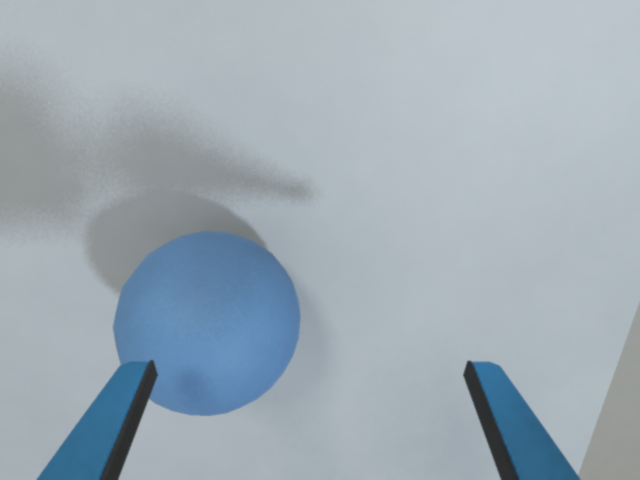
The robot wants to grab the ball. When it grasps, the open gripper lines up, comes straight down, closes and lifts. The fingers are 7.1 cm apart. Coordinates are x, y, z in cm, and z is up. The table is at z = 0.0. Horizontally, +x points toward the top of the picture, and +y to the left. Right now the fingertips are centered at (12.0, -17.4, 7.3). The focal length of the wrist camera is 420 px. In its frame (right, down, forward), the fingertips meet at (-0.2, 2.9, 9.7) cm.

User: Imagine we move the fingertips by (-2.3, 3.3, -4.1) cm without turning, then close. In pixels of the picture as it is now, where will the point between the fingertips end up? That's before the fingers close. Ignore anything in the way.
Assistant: (217, 315)

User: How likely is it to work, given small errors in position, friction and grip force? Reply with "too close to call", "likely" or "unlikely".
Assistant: likely
